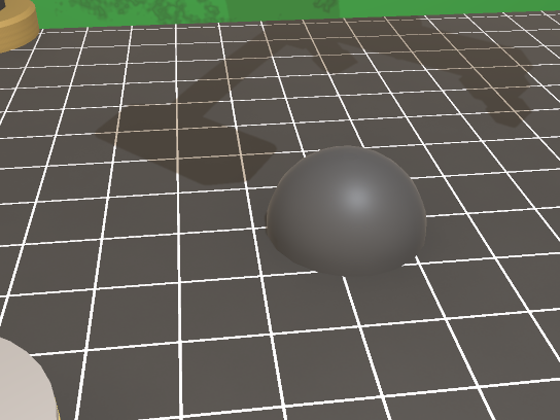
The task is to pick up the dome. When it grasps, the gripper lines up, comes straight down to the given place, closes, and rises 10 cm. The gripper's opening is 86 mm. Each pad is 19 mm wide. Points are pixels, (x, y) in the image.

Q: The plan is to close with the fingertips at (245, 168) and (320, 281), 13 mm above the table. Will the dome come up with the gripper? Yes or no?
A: No
